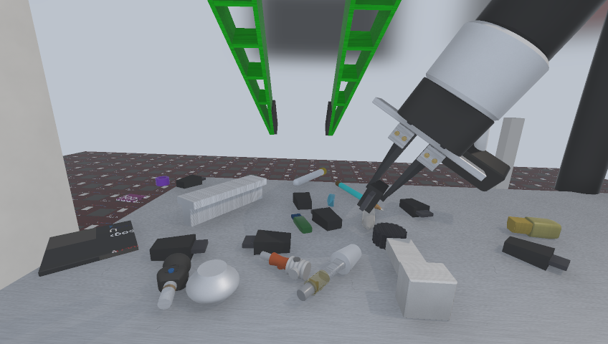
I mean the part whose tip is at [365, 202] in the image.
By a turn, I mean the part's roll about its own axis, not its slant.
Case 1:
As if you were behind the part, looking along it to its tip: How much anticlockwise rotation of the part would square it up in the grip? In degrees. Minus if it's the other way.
7

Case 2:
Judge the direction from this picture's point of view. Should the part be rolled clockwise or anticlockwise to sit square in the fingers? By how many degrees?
7 degrees clockwise

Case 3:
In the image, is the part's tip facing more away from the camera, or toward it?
toward

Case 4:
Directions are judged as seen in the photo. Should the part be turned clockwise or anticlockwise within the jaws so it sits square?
clockwise

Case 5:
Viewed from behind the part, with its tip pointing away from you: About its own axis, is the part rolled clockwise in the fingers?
yes
